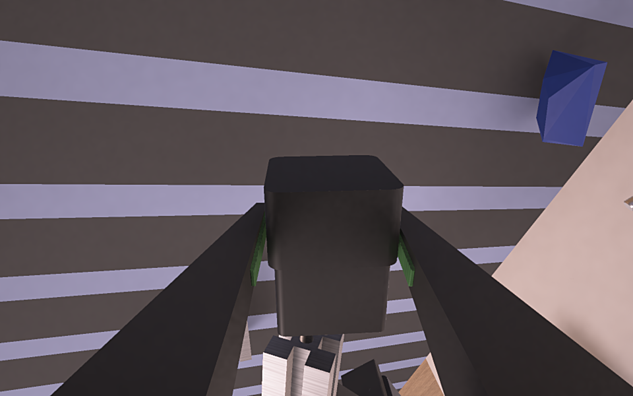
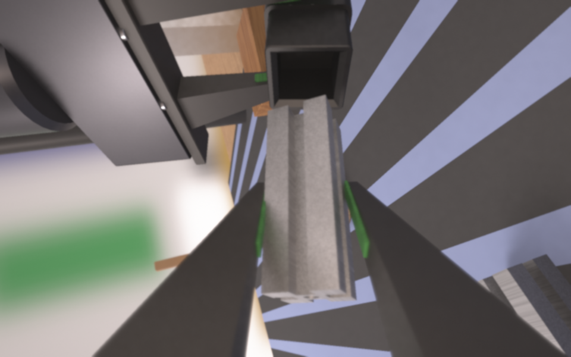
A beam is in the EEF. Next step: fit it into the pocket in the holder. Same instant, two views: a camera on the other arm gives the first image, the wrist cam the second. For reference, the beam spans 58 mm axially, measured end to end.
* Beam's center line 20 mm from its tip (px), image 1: x=302, y=386
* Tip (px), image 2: x=305, y=121
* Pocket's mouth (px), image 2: x=307, y=81
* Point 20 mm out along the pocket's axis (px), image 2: x=307, y=124

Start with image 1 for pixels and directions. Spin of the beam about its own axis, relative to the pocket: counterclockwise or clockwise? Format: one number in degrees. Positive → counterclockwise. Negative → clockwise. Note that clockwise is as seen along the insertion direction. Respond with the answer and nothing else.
21
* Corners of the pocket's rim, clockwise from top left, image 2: x=276, y=56, x=340, y=56, x=333, y=103, x=278, y=103

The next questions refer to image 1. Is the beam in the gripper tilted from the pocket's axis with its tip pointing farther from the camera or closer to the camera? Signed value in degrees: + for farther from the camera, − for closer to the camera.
-1

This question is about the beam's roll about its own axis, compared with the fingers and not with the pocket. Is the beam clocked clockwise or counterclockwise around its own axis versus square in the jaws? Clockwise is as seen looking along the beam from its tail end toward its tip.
Counterclockwise
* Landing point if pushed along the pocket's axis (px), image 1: x=306, y=303

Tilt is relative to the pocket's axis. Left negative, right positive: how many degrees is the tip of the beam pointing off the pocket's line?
5°

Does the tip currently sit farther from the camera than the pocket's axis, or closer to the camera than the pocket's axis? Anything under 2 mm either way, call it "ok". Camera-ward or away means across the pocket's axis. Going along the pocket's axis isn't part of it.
ok
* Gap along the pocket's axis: 13.0 mm
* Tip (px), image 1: x=306, y=338
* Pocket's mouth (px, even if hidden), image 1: x=326, y=301

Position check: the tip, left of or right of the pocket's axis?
Left

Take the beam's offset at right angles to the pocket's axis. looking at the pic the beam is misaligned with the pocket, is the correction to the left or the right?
to the right
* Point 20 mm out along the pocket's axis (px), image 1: x=326, y=354
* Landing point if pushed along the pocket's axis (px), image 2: x=305, y=94
